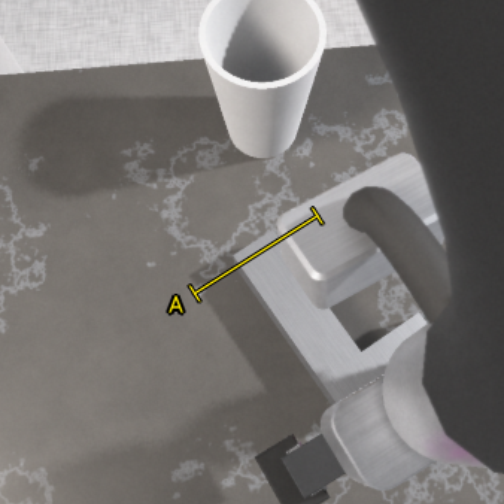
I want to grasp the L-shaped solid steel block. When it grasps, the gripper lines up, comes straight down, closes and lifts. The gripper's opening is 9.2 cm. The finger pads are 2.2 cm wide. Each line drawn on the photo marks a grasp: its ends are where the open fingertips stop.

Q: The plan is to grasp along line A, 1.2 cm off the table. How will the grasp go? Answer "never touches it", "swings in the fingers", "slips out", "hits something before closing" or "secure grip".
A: swings in the fingers
